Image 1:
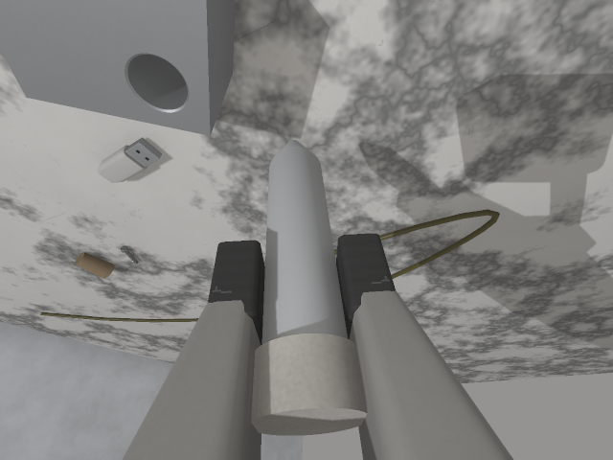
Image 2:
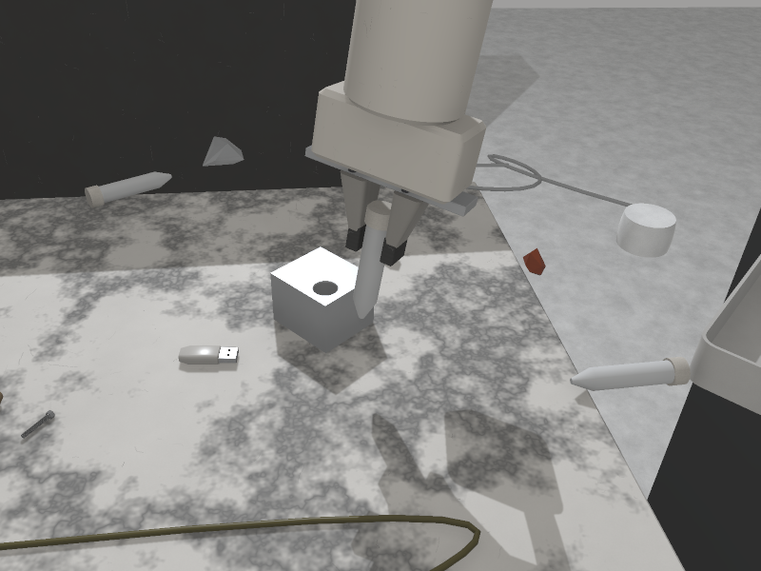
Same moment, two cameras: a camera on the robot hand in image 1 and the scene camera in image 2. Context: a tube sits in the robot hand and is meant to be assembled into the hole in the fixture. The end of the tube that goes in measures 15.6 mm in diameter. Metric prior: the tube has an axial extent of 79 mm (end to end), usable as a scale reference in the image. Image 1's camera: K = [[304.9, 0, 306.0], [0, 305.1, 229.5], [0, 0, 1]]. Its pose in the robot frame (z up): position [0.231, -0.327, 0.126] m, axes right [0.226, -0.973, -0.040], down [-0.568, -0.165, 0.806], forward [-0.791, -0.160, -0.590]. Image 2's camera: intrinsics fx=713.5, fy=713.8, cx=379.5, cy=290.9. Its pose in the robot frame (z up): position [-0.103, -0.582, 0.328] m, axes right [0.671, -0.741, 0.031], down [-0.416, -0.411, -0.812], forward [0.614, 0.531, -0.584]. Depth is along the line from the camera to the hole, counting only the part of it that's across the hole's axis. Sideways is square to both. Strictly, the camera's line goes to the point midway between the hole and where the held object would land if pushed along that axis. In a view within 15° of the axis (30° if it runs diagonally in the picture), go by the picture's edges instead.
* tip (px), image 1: (293, 145)
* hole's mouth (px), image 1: (157, 85)
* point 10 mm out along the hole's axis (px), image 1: (145, 104)
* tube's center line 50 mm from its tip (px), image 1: (300, 268)
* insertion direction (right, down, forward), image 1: [0.04, -0.81, 0.59]
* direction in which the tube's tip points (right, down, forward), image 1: [-0.06, -0.73, 0.68]
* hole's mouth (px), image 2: (325, 288)
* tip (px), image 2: (361, 317)
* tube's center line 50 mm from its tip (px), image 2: (374, 250)
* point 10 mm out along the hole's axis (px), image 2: (325, 276)
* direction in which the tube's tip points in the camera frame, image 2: [-0.17, 0.83, 0.53]
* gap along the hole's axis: 3 mm
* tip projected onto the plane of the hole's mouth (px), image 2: (361, 320)
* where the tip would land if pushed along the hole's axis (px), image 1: (294, 140)
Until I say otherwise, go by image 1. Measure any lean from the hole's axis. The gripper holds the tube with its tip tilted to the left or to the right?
The tip is tilted to the left.
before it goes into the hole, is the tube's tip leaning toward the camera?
no
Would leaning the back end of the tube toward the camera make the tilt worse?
Yes
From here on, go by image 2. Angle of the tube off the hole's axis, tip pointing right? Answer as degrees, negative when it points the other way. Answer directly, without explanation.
-8.3
